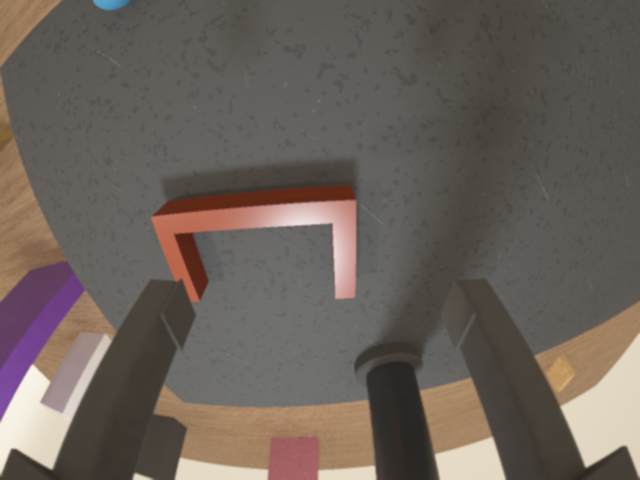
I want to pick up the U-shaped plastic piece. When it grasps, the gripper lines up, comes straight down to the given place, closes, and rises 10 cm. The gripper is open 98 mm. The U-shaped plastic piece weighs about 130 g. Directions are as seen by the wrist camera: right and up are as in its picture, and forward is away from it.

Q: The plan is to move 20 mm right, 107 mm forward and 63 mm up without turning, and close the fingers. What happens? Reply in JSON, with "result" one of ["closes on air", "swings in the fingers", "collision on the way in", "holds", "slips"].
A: {"result": "collision on the way in"}

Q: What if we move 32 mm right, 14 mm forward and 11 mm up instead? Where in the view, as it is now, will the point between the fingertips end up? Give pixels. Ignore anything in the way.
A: [396, 267]

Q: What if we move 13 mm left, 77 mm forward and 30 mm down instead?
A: [298, 320]

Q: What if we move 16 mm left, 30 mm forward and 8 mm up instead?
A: [282, 270]

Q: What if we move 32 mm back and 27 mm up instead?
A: [317, 218]

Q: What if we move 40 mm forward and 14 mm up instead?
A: [318, 256]

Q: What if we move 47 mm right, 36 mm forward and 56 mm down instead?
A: [405, 382]

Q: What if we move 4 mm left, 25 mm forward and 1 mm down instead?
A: [309, 291]
